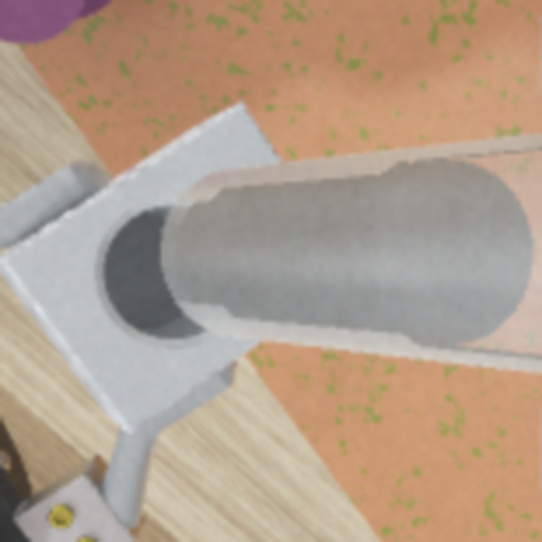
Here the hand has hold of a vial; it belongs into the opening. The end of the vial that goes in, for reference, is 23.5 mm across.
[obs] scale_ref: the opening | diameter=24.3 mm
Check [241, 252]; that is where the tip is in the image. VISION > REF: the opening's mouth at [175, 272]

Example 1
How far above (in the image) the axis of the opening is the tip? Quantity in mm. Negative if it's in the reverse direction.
3.2
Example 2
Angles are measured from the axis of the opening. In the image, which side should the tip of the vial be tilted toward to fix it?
Right
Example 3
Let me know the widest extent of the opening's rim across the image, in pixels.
140 px
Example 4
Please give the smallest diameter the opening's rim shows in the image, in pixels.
135 px
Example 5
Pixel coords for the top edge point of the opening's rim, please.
[175, 204]
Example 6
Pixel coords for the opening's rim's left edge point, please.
[104, 272]
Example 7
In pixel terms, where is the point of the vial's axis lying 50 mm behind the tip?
[407, 252]
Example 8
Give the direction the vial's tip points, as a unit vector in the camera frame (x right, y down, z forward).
[-0.57, 0.00, 0.82]
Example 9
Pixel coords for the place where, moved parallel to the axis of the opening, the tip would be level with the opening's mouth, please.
[174, 254]
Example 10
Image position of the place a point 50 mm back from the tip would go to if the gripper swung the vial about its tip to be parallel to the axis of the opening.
[319, 249]
